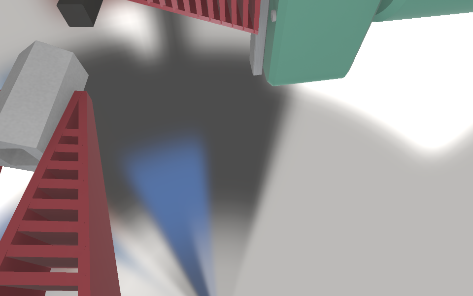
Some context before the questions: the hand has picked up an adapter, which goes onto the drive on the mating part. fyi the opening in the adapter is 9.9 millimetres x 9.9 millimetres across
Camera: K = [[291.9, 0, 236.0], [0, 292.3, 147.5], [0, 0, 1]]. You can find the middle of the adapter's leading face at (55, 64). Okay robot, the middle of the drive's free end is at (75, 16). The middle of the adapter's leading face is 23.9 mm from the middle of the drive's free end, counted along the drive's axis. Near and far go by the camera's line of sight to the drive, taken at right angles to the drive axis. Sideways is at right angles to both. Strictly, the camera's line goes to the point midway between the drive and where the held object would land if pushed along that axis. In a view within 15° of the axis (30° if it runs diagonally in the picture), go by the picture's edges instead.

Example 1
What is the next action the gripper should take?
It's lined up and straight, so push it straight on.
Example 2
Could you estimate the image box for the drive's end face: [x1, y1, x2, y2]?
[55, 4, 94, 27]
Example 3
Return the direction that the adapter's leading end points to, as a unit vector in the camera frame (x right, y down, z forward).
[0.01, -0.87, 0.49]
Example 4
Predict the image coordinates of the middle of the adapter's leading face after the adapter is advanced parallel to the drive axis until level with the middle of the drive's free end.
(75, 16)
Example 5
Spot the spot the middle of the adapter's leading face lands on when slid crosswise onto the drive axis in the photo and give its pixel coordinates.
(55, 64)
